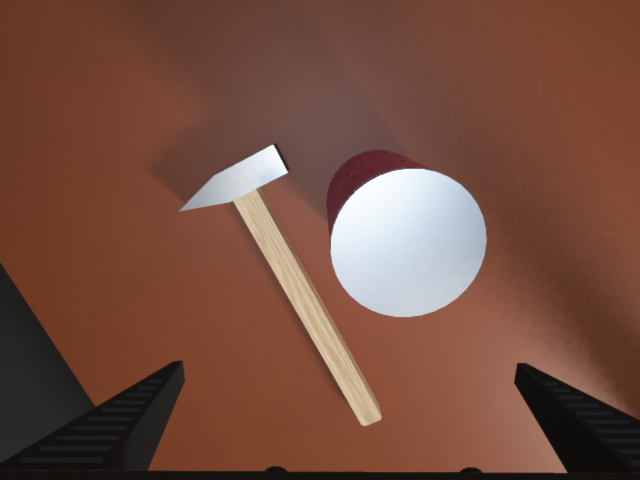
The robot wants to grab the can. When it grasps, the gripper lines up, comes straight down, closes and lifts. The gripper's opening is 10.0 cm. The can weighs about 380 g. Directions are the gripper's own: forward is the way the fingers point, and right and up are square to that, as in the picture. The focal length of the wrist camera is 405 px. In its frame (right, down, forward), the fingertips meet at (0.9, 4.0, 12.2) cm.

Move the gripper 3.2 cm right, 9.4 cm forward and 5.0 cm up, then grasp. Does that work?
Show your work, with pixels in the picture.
Open fingertips: (303, 166) and (507, 168)
Their height above the table: 9.4 cm
Way in: clear.
The fingers overlap it by 1.6 cm from their tips.
They meet a corner or a slope.
That's too steep for friction to hold.
Answer: No

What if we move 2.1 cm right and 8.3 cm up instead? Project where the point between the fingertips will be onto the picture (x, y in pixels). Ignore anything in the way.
(448, 76)

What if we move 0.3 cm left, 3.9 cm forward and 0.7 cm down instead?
(335, 328)

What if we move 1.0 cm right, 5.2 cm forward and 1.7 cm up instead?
(366, 261)

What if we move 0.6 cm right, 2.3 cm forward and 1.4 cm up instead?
(363, 298)

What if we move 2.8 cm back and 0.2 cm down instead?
(358, 451)
